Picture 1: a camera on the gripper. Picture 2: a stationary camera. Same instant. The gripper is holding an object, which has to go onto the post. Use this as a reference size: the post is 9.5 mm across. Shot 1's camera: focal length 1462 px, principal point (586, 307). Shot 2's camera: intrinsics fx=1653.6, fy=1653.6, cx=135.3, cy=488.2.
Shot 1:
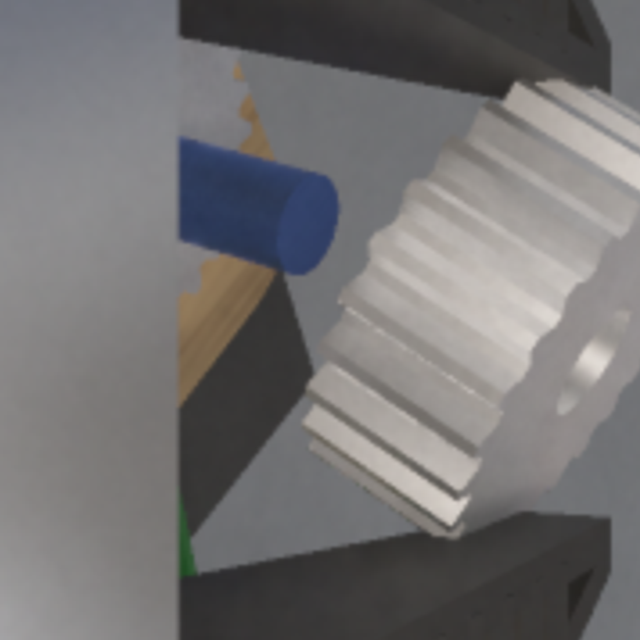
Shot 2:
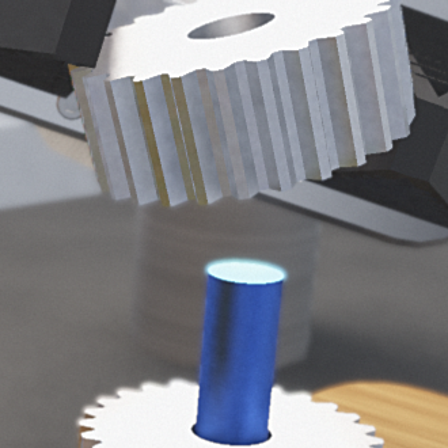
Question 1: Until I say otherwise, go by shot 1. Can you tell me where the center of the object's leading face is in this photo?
(454, 270)
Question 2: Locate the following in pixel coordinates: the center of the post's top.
(309, 225)
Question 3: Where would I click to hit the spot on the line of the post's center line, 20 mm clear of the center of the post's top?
(504, 281)
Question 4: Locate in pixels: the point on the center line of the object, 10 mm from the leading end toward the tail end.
(548, 331)
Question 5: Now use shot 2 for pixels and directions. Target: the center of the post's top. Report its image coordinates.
(245, 272)
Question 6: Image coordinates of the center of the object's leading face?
(254, 146)
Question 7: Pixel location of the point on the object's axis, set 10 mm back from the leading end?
(238, 64)
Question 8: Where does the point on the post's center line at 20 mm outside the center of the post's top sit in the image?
(260, 109)
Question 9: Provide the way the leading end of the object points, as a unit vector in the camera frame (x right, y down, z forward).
[0.22, 0.87, 0.45]
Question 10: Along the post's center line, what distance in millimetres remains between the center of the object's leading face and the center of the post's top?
15.5 mm
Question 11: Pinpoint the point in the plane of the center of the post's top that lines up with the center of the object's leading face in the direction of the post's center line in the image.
(243, 270)
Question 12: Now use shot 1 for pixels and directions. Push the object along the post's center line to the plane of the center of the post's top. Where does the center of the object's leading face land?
(303, 227)
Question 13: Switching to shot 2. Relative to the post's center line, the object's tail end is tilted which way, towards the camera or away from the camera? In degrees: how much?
6 degrees towards
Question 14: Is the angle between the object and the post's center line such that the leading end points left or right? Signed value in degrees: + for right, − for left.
+16
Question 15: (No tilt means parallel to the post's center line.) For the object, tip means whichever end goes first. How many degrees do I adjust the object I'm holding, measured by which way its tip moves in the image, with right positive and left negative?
-16°
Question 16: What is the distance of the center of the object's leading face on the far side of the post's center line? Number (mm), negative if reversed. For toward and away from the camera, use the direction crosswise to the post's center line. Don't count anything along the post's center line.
+0.8
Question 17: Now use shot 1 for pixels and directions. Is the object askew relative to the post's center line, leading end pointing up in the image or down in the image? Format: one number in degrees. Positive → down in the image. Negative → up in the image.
-16
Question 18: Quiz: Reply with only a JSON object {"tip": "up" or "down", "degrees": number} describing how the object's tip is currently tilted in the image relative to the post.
{"tip": "up", "degrees": 16}
